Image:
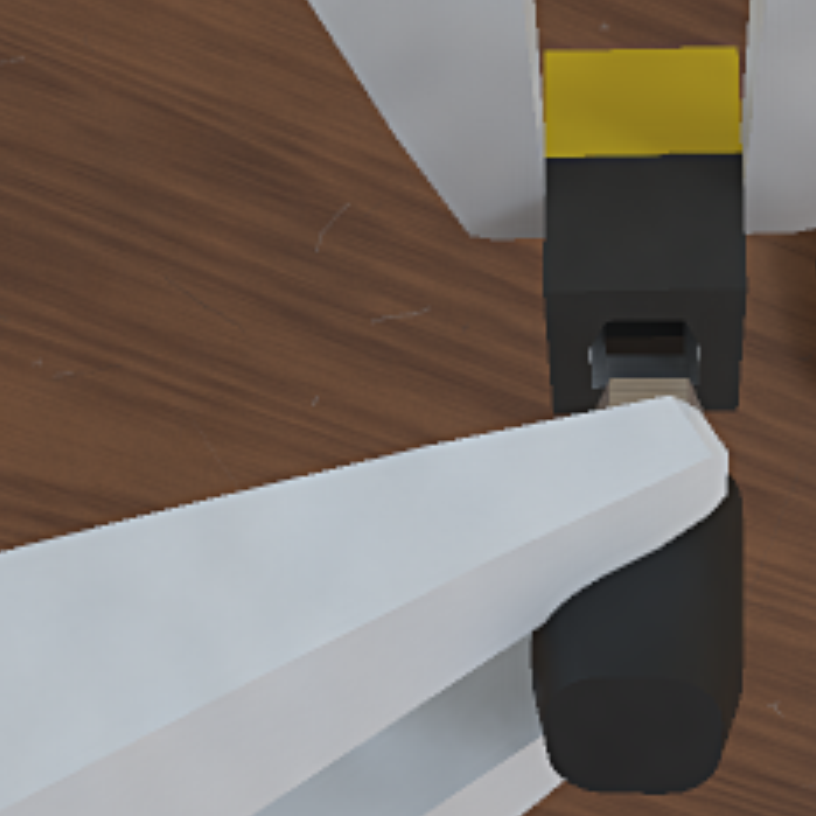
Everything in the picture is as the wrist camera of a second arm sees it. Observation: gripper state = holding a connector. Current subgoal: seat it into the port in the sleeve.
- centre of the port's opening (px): (645, 354)
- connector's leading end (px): (649, 420)
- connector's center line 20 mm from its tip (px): (640, 597)
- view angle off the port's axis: 51°
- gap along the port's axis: 12.3 mm
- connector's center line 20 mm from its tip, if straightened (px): (653, 661)
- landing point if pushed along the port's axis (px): (647, 284)
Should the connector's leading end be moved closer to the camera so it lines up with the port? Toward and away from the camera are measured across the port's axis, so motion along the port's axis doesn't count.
no
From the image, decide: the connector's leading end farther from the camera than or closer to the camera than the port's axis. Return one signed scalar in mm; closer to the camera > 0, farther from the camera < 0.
8.1
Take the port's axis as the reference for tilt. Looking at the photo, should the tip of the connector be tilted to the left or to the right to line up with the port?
To the left.
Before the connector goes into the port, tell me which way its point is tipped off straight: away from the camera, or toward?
Away
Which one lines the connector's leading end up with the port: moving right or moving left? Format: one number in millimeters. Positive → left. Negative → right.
0.2
